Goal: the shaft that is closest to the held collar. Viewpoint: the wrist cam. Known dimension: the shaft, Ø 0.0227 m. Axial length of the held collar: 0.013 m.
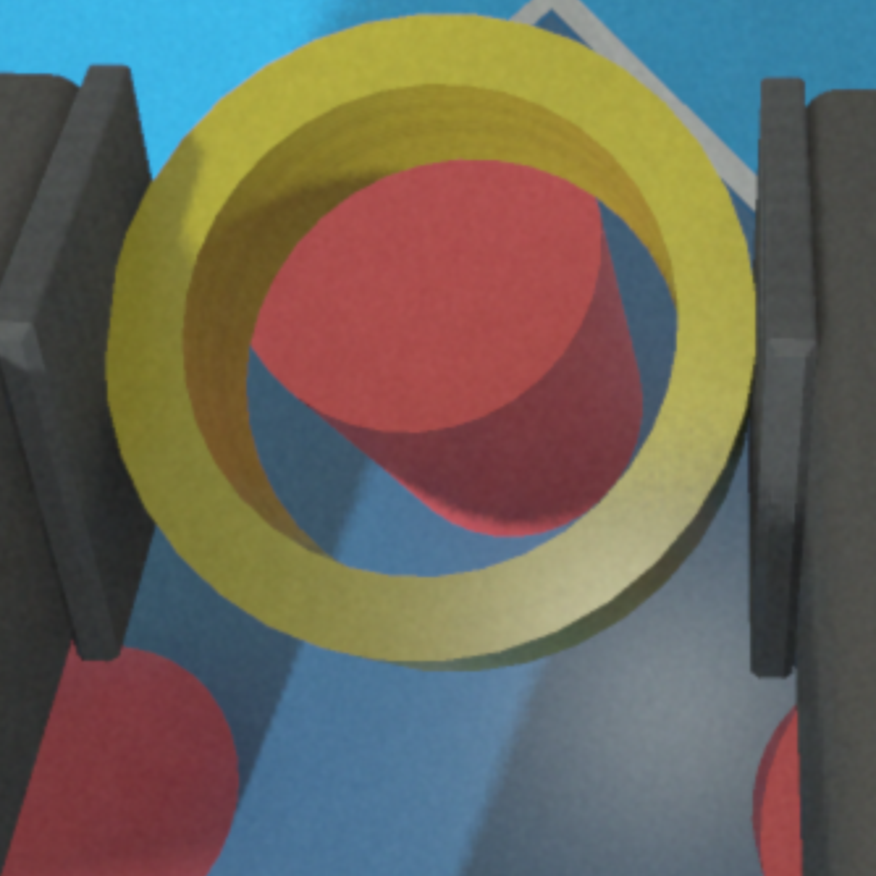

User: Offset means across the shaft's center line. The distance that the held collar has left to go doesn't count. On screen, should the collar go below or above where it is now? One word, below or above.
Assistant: above

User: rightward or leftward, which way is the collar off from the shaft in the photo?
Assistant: rightward

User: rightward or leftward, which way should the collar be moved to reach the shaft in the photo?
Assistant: leftward
